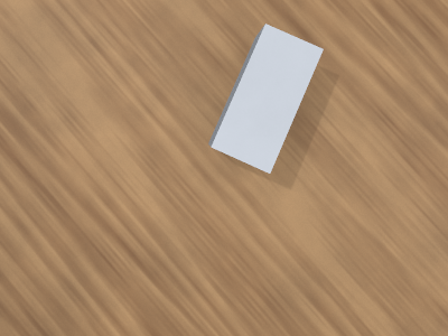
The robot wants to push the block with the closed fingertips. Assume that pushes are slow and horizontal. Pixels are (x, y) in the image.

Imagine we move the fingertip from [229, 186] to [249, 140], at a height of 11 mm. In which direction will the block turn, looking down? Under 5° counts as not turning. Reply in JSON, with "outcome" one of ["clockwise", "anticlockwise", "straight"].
{"outcome": "straight"}
